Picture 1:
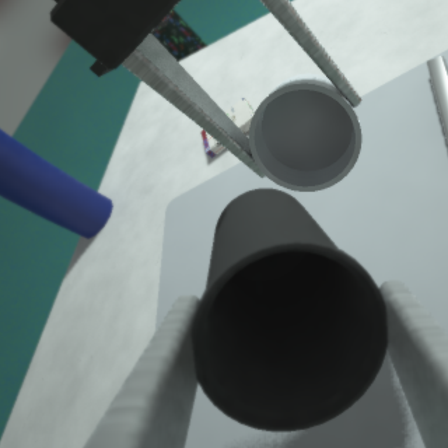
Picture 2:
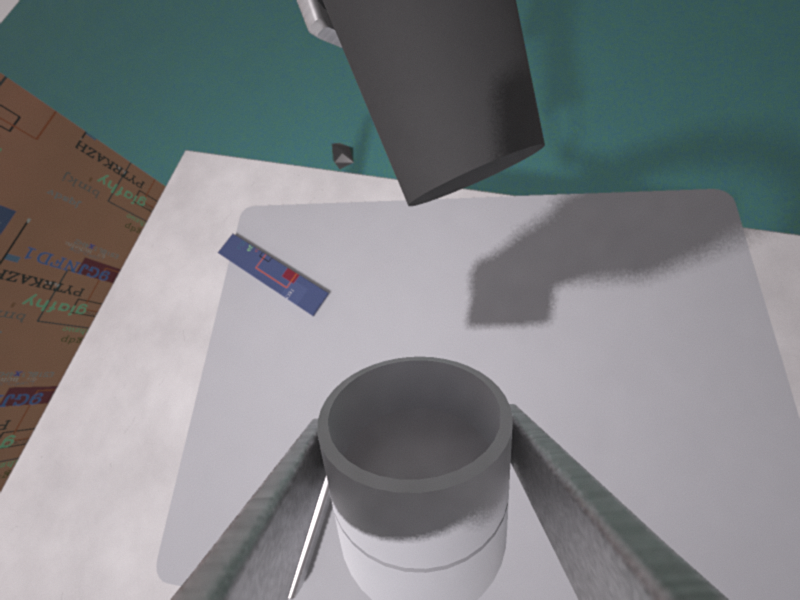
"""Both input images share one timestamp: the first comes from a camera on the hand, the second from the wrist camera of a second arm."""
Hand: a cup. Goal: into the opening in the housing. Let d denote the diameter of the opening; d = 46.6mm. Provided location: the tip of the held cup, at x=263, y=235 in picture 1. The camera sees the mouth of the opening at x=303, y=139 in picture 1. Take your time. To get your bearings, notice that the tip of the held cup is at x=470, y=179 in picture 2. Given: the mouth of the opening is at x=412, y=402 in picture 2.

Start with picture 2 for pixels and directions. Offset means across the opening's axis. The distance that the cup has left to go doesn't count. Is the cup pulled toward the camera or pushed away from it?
pushed

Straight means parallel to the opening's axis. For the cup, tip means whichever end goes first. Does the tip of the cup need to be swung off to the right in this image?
No.

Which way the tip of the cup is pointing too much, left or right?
It points too much to the right.

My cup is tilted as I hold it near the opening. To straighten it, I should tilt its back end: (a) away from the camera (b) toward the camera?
b

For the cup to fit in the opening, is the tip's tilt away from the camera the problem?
No

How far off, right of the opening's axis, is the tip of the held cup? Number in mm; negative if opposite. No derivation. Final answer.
17.3

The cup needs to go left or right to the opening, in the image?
Left
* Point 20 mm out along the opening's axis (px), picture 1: x=300, y=153
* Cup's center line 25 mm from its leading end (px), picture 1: x=274, y=273
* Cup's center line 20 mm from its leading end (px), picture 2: x=443, y=91
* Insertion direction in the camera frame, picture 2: [0.08, 0.95, 0.29]
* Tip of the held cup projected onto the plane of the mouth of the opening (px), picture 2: x=471, y=383
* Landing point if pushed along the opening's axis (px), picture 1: x=283, y=173

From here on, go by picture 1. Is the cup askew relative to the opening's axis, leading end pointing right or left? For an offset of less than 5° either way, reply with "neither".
Left
